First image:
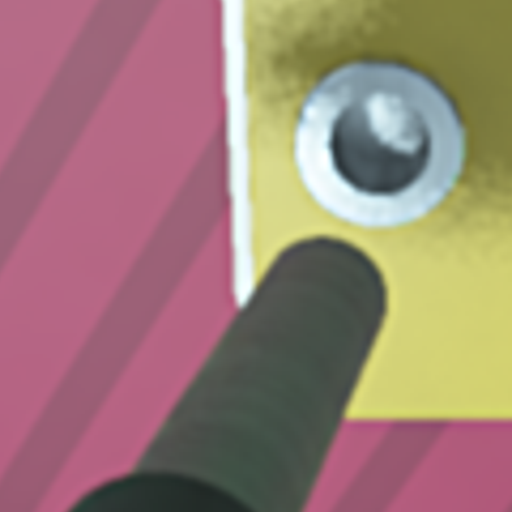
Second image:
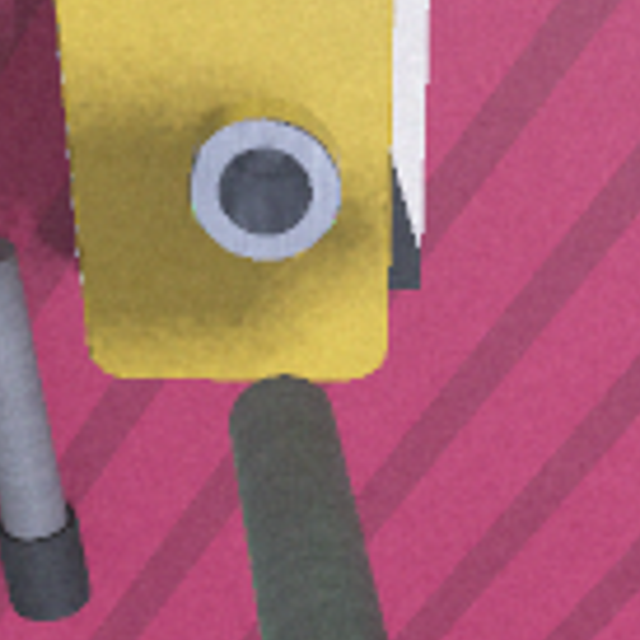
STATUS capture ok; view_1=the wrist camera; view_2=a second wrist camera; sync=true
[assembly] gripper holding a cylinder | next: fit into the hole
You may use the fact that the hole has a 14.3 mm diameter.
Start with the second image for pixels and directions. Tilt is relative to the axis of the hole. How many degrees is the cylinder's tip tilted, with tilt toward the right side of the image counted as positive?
-7°
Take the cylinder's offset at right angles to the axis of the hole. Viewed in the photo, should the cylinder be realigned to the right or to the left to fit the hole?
Left
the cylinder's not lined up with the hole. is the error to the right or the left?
to the right
